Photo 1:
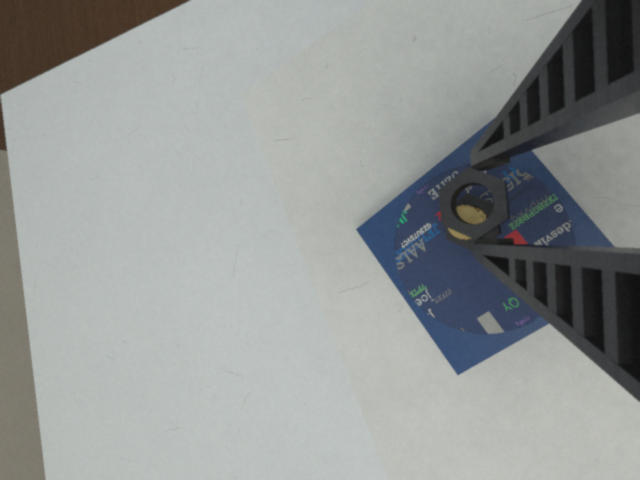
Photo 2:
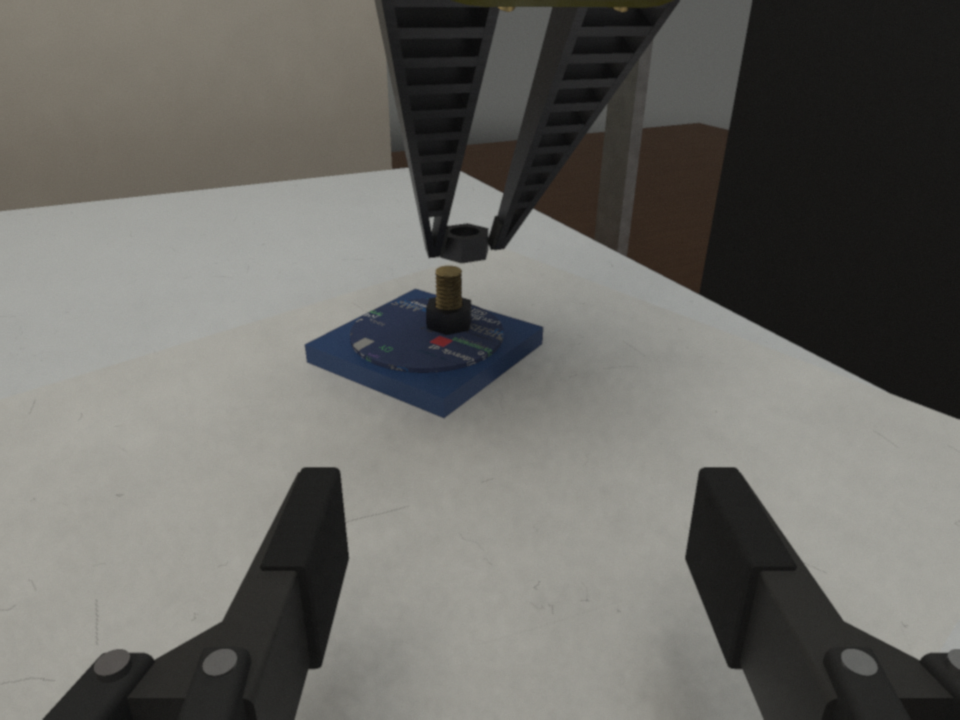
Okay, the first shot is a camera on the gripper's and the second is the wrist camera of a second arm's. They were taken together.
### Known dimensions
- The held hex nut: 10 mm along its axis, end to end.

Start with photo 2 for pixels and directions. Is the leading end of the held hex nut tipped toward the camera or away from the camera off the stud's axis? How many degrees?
0 degrees

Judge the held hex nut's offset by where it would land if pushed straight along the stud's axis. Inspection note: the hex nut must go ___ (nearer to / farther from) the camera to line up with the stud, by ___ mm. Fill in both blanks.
Farther from, 3 mm

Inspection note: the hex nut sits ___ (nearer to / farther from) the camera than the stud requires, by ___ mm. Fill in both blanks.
Nearer to, 3 mm
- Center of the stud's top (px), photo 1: [463, 222]
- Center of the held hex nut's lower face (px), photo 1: [476, 204]
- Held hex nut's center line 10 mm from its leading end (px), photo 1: [472, 203]
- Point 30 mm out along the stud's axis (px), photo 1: [447, 222]
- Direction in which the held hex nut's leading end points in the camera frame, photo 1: [0.45, -0.04, 0.89]
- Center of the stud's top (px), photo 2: [448, 270]
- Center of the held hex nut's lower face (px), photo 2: [464, 254]
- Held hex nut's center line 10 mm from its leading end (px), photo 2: [464, 231]
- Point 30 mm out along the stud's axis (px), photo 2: [447, 201]
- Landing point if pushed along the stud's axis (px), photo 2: [464, 272]
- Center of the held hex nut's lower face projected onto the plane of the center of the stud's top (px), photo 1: [479, 205]

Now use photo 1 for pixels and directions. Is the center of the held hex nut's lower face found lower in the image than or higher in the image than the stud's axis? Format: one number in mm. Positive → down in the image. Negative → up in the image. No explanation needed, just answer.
-6

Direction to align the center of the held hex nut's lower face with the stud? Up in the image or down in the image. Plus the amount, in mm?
Down, 6 mm
